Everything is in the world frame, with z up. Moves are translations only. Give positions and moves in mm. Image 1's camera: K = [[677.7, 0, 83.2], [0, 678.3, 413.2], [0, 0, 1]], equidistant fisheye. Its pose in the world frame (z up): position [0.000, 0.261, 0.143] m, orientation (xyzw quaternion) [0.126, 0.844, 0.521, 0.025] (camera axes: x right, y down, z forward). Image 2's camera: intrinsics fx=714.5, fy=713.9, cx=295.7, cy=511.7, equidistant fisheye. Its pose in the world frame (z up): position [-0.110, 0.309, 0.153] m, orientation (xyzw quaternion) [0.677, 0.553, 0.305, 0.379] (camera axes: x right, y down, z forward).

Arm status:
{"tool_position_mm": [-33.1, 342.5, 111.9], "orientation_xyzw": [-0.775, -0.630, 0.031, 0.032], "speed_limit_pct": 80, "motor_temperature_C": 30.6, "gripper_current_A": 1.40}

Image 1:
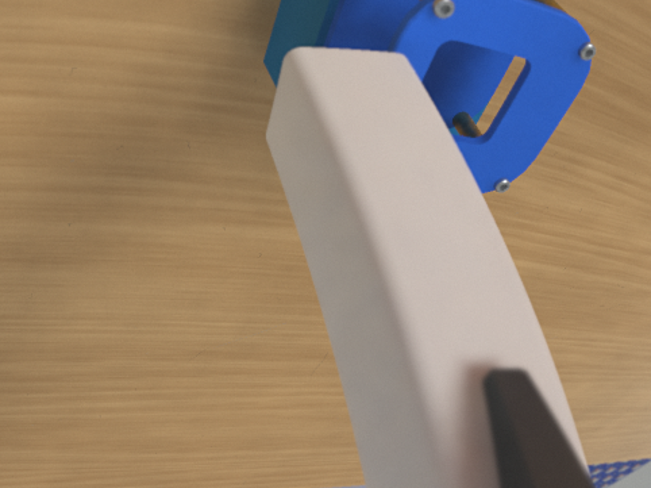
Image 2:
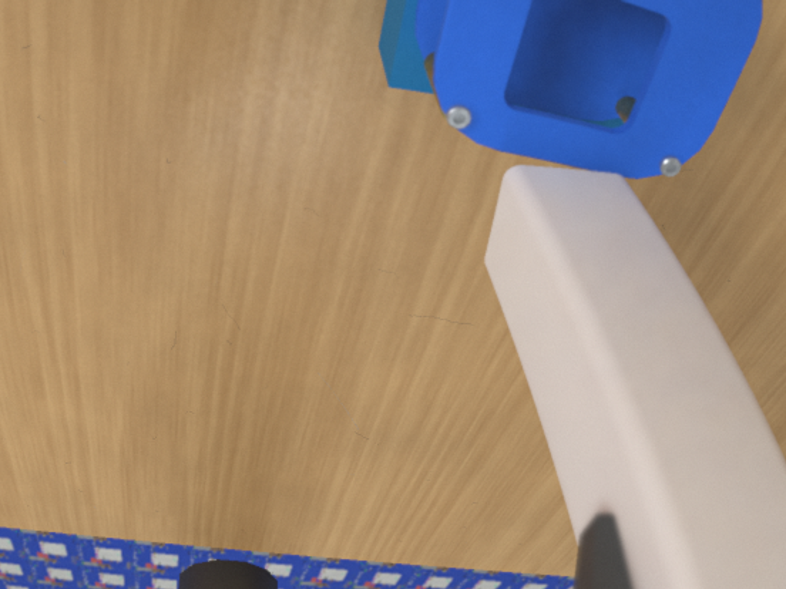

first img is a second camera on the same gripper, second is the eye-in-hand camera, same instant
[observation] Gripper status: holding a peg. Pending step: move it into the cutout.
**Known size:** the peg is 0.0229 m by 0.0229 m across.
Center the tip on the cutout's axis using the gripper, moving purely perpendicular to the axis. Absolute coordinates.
[-62.5, 348.5, 111.9]
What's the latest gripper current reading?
1.40 A
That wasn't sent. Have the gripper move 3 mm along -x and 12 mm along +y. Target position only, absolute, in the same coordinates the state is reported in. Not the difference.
[-36.1, 354.5, 111.9]
